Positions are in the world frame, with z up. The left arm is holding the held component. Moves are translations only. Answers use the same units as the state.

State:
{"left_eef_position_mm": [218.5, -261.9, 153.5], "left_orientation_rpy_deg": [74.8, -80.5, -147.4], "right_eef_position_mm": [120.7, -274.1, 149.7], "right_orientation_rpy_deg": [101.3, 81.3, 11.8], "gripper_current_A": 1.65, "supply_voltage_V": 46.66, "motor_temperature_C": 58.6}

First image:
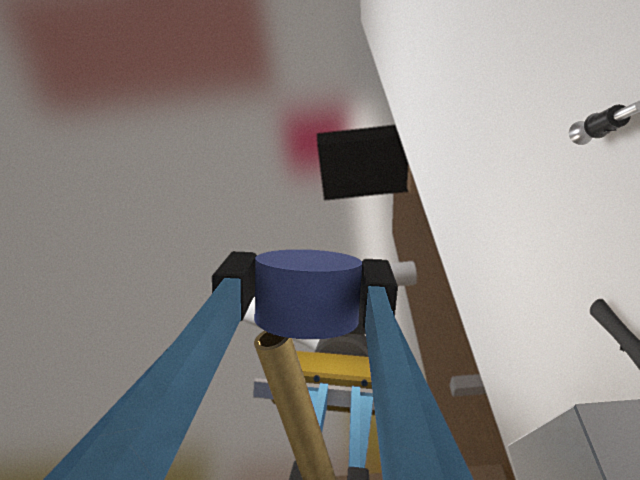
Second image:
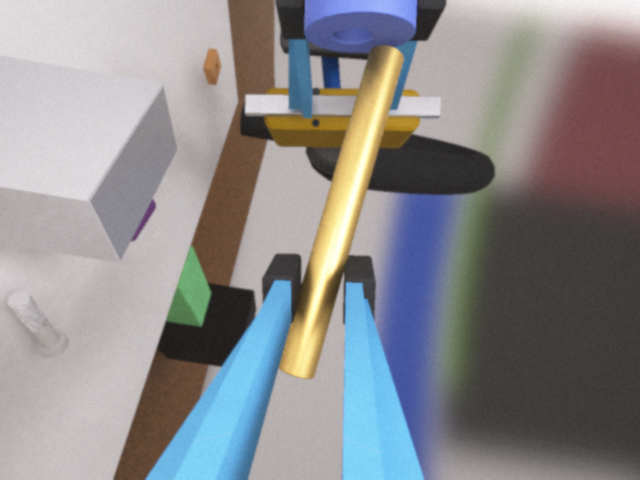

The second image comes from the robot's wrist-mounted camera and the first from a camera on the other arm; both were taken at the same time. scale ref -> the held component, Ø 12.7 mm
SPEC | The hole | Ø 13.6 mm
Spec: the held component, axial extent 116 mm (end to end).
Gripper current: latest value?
1.65 A
